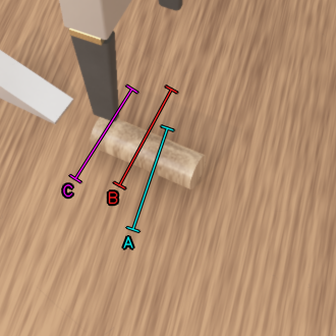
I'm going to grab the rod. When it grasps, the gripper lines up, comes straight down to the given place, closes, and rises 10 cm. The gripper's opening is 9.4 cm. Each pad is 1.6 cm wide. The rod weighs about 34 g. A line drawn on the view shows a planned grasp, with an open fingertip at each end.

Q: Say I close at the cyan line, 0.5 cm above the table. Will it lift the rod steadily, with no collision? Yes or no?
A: Yes
